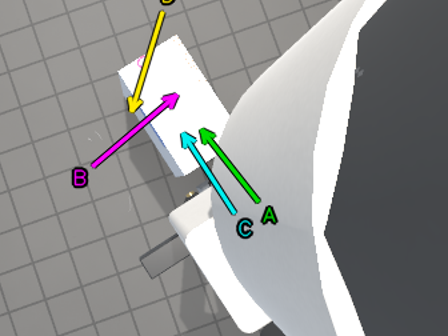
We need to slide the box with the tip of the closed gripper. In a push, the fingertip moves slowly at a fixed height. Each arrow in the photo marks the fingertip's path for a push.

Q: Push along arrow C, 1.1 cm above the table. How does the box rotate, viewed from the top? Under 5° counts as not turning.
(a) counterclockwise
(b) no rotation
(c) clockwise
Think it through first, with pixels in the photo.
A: The push goes from [234, 212] to [183, 134].
In the photo, it goes mostly up.
The center of mass is at [176, 114]. Projected to the push's height, it's at [173, 119].
The push's line passes through the center of mass.
Pushing up, through the center of mass, slides it with almost no turn.
Answer: b
